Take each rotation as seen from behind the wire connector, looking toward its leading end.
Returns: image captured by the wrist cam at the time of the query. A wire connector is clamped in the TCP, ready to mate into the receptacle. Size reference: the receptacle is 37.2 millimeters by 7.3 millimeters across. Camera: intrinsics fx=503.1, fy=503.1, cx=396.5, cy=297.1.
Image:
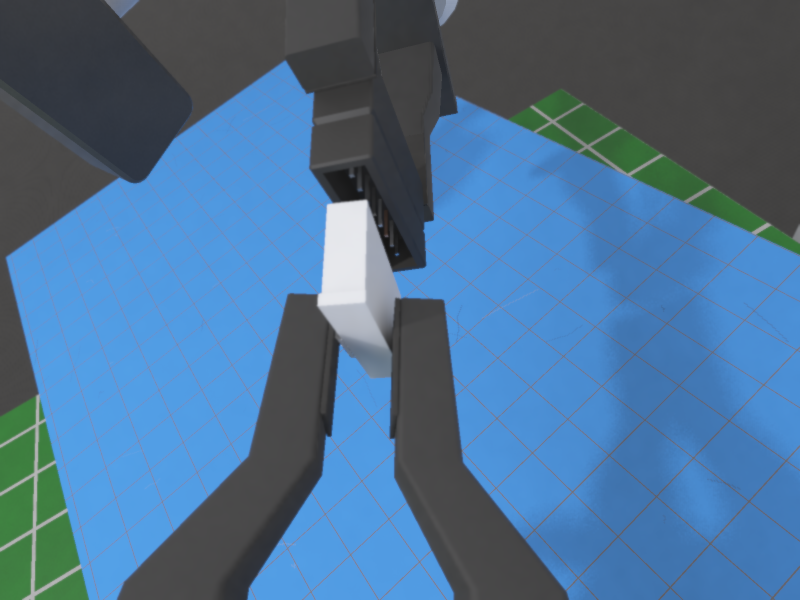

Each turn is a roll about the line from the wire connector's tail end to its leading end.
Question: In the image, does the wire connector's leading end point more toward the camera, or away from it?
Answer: Away
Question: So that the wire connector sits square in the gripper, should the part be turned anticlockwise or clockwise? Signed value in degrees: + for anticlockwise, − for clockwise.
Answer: -11.5
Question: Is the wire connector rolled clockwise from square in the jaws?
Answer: No
